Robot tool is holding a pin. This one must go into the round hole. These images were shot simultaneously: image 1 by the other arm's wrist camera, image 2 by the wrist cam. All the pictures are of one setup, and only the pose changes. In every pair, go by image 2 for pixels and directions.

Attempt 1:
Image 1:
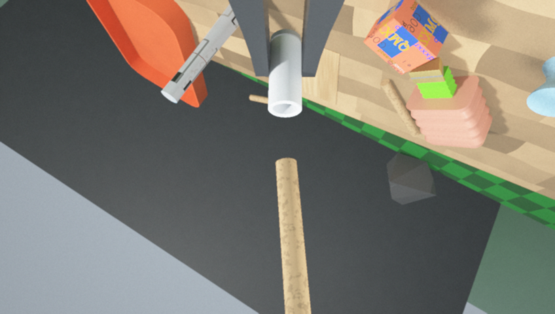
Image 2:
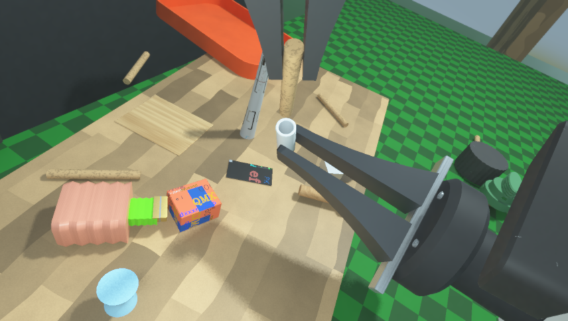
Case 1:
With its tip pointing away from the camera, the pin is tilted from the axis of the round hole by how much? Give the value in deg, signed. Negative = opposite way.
+7.7

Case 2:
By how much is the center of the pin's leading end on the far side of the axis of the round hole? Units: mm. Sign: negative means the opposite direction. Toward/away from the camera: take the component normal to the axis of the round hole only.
-1

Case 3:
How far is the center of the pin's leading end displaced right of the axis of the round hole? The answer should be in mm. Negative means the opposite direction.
0

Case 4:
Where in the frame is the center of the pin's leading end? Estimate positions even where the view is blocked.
(285, 111)

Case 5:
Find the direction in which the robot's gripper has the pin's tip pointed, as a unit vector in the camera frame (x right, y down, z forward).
[-0.06, 0.23, 0.97]

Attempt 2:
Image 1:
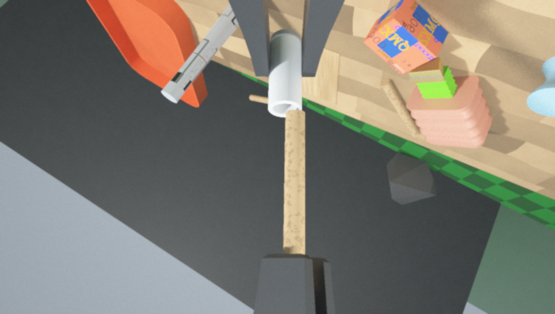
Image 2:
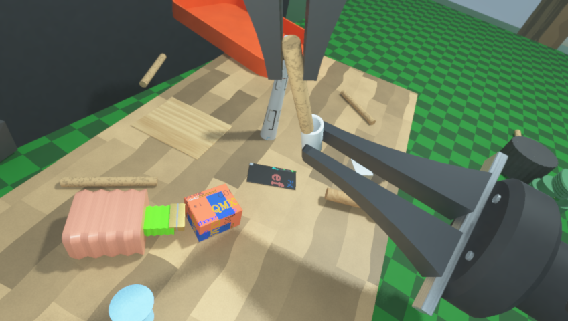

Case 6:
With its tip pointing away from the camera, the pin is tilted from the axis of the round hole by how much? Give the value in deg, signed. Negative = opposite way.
-3.5

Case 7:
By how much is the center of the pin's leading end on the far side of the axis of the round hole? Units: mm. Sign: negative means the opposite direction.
-3

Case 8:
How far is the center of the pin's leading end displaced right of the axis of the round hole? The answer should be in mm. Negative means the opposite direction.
-3

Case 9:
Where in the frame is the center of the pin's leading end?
(307, 128)

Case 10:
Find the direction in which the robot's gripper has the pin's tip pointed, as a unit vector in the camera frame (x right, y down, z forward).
[0.15, 0.42, 0.90]

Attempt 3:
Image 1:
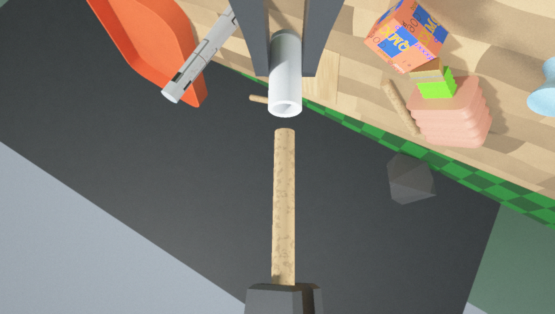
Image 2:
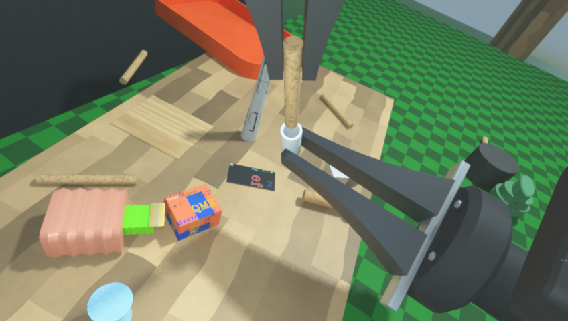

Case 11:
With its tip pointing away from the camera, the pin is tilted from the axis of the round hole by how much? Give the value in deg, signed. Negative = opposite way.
0.0

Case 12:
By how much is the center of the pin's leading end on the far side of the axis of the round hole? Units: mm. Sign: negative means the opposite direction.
0

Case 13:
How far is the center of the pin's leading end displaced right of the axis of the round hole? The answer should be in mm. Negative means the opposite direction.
0

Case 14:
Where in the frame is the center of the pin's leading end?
(291, 123)

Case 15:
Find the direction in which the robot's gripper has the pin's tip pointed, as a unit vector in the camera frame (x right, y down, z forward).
[0.00, 0.36, 0.93]
